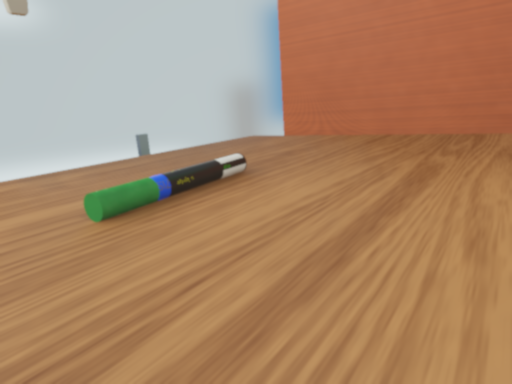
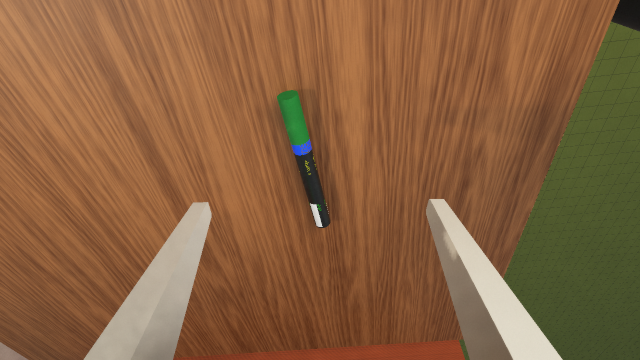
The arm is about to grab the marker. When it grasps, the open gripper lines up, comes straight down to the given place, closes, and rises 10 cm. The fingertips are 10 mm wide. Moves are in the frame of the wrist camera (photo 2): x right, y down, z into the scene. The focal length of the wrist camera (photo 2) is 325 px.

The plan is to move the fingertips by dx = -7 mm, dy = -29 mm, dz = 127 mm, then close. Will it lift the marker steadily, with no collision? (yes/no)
yes

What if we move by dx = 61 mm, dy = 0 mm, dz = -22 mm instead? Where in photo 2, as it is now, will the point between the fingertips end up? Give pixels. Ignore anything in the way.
(460, 210)

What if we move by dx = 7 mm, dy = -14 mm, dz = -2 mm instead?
(333, 178)

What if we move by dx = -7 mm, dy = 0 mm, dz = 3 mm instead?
(305, 205)

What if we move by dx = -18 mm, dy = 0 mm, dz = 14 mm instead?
(286, 204)

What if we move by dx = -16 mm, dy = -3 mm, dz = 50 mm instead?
(294, 195)

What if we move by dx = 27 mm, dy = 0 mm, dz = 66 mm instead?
(357, 198)

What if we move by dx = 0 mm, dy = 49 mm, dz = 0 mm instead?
(318, 304)

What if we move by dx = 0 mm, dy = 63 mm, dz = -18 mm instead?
(318, 352)
